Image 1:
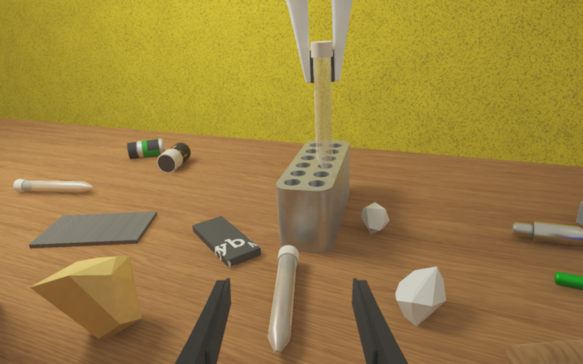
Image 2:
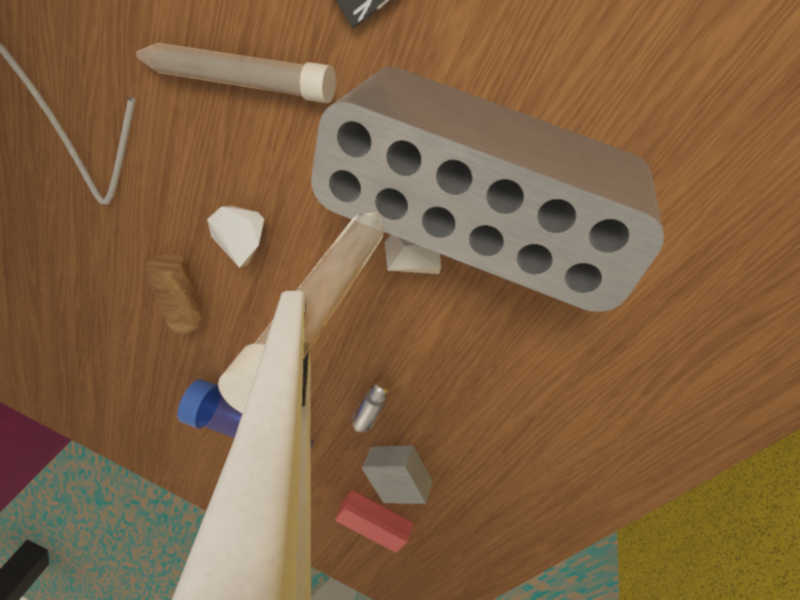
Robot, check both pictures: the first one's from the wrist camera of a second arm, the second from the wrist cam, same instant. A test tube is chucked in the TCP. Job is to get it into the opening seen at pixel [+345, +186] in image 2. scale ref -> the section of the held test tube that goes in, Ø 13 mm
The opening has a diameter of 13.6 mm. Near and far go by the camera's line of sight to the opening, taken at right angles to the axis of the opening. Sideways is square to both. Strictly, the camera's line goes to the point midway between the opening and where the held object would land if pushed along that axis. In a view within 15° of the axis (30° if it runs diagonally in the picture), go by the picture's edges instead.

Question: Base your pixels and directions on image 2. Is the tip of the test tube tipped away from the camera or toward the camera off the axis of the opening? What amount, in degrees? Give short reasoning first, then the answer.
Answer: If it were straight, the test tube would be seen about 33° from end-on
It's seen about 33° from end-on
Its rear end leans 33 - 33 = 0°
Answer: 0°
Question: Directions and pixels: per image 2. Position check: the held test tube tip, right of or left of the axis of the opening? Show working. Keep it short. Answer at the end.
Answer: Tip at (376, 215), opening at (345, 186)
Gap along the axis ≈ 5.8 mm
Pushed straight in, it lands at (381, 209)
Its miss has a component of 42.7 px right
Scale that way ≈ 2.58 px/mm
Offset = 42.7 / 2.58 = 16.6 mm
Answer: Right
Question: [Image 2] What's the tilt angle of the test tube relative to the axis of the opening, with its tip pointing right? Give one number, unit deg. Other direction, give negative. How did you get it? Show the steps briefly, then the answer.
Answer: Tip at (376, 215)
50 mm back along its center line: (325, 286)
If it were straight, that would be at (325, 286)
The difference has a component of 0.3 px right
At about 3.21 px/mm, that's 0.3 / 3.21 = 0.1 mm
Its rear end leans asin(0.1 / 50) = 0° that way
Answer: 0
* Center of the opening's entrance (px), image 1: (316, 183)
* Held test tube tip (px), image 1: (324, 169)
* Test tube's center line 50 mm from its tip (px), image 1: (323, 108)
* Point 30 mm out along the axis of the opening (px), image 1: (315, 146)
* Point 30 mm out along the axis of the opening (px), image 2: (313, 221)
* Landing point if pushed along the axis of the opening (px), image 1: (325, 175)
